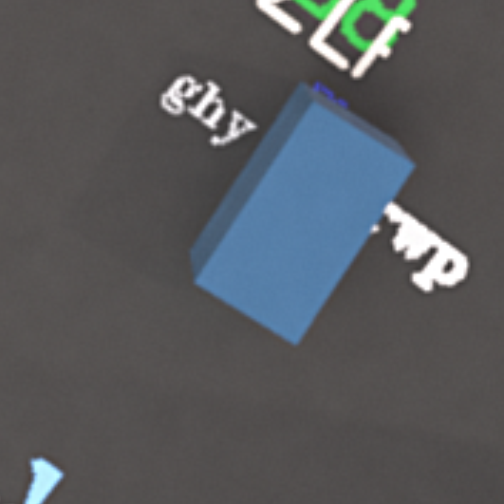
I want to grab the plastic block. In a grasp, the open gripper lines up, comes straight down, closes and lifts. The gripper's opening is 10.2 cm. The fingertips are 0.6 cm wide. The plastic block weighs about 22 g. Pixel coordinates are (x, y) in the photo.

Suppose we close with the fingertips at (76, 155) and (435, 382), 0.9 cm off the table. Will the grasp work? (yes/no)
yes
